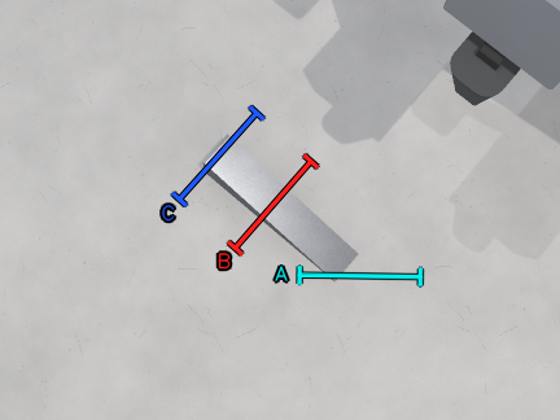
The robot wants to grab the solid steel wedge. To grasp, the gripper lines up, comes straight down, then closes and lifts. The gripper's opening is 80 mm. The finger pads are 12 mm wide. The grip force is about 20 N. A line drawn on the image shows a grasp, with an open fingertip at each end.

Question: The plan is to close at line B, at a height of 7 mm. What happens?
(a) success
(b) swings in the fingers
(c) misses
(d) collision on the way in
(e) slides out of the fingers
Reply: a
